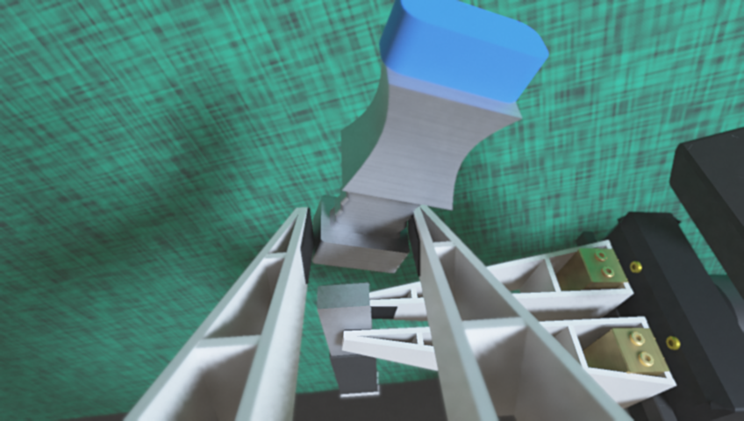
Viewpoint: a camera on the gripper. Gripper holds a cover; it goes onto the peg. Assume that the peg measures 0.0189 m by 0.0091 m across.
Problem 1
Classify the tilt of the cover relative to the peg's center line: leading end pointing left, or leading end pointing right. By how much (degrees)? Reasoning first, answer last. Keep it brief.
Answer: Leading end at (353, 245)
50 mm back along its center line: (416, 130)
If it were straight, that would be at (339, 126)
The difference has a component of 76.3 px right
At about 4.27 px/mm, that's 76.3 / 4.27 = 17.9 mm
Its back end leans asin(17.9 / 50) = 21° that way, so its leading end points left
So: Left, 21°

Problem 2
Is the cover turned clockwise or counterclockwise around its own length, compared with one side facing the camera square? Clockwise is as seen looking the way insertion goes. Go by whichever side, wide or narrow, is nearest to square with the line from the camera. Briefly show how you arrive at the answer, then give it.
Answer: Across its leading end, its midline runs from (311, 239) to (392, 250)
Square to the camera, that would run from (316, 224) to (390, 265)
So it's rolled about 26° counterclockwise
So: Counterclockwise

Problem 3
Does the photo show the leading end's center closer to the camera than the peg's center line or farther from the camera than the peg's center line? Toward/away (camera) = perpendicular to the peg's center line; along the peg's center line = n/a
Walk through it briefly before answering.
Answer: Leading end at (353, 245), peg at (343, 295)
Gap along the axis ≈ 27.1 mm
Pushed straight on, it lands at (358, 285)
Its miss has a component of 8.0 px farther from the camera
Scale that way ≈ 2.46 px/mm
Offset = 8.0 / 2.46 = 3.3 mm
So: Farther

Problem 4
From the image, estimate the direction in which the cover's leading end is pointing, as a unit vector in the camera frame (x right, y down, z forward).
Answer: [-0.33, 0.60, 0.73]
